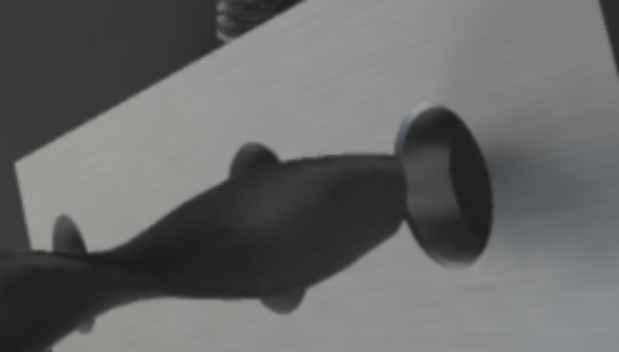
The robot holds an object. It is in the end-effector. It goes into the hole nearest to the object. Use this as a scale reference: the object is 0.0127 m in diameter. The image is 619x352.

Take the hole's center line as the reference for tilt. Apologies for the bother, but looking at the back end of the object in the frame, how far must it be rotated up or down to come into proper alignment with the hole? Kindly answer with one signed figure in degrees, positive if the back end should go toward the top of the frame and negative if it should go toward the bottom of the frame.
+7°
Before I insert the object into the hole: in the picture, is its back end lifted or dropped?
Dropped
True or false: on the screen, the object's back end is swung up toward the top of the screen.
False
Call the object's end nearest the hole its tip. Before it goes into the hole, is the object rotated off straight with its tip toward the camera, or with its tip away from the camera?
It's rotated with its tip toward the camera.
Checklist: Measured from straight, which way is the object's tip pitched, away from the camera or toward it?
The tip is pitched 9° toward the camera.
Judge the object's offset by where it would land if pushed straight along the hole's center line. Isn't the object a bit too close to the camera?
No
